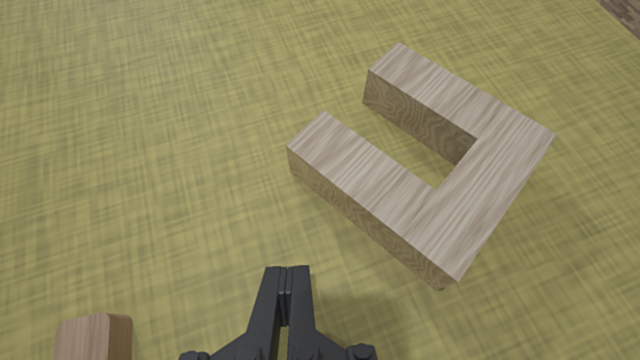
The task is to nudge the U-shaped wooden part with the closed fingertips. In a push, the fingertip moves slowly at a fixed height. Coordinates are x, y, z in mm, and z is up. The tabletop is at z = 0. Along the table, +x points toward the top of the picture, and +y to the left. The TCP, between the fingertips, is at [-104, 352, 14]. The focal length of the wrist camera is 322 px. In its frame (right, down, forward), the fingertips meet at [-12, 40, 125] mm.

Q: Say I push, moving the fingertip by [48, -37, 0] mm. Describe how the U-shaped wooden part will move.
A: It slides, and turns clockwise by about 10° (seen from above).

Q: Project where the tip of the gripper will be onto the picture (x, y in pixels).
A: [374, 171]

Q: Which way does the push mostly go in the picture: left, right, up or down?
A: up

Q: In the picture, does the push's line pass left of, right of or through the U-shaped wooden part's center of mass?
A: Left of it
